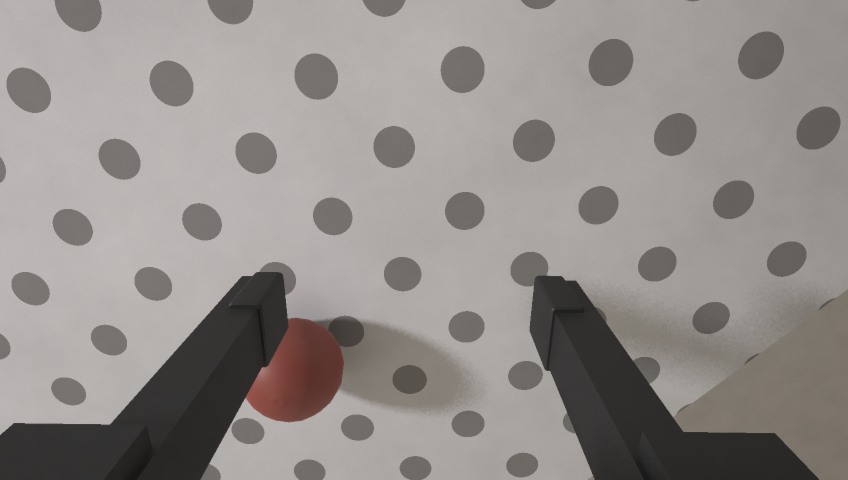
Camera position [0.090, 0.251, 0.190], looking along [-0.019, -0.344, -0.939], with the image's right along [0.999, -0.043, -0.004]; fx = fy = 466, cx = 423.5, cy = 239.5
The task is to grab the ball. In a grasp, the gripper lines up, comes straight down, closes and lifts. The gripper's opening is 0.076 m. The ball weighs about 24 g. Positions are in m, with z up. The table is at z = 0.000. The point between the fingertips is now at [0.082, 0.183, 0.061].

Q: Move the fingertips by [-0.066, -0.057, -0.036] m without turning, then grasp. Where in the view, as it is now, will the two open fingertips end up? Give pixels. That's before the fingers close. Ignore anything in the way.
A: [176, 385] and [353, 388]

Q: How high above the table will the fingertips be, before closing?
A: 0.024 m

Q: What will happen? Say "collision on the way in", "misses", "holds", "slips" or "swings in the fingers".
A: holds

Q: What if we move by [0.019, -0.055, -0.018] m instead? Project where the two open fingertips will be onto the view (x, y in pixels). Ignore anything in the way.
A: [368, 404] and [565, 407]

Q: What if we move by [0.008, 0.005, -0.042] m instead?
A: [335, 237] and [529, 240]
